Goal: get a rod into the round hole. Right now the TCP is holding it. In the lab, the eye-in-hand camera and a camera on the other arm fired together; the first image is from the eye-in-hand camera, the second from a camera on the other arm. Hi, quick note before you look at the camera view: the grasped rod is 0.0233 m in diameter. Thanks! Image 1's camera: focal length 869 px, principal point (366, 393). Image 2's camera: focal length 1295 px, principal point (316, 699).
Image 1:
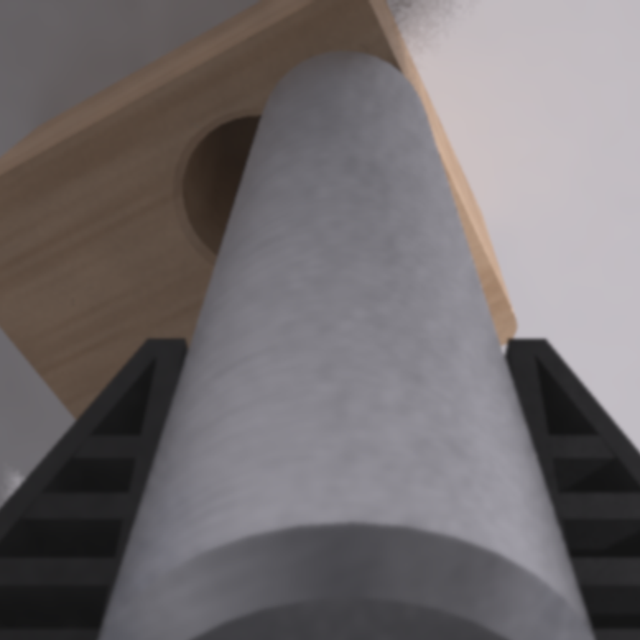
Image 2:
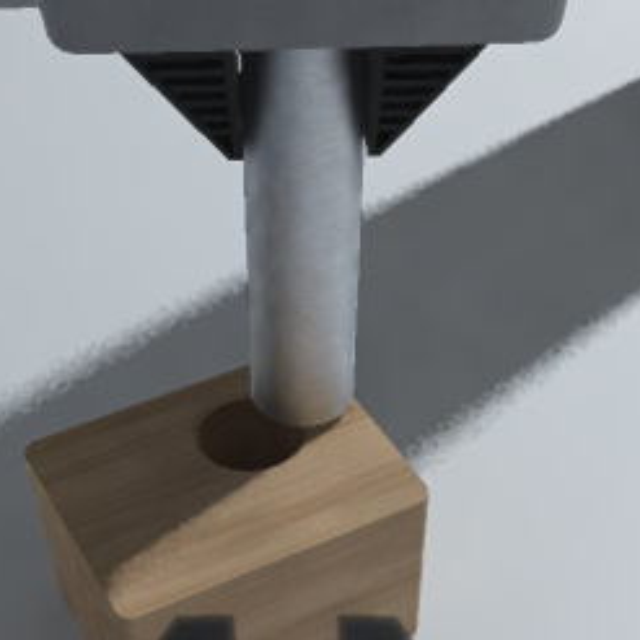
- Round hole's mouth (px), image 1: (263, 201)
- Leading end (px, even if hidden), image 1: (344, 136)
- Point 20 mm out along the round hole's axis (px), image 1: (247, 254)
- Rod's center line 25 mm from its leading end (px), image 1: (345, 195)
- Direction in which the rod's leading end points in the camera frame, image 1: [-0.02, -0.53, 0.85]
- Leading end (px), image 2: (302, 398)
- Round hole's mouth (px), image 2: (250, 429)
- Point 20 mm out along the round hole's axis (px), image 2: (245, 359)
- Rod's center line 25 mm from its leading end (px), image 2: (302, 308)
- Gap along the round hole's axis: 0.4 mm
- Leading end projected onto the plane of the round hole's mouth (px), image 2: (302, 399)
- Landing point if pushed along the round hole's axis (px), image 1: (344, 135)

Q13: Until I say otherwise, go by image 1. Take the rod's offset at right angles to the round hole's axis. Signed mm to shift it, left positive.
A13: 9.4 mm

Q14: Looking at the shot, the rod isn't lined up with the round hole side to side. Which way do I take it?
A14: Left

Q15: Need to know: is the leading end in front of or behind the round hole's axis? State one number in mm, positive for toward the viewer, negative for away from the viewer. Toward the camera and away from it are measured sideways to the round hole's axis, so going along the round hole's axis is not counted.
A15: 12.0

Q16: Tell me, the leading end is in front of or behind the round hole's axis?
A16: In front

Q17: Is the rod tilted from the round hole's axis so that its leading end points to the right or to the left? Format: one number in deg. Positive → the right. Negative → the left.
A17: -1

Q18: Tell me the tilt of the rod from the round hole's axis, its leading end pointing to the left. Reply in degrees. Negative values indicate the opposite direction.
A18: 1
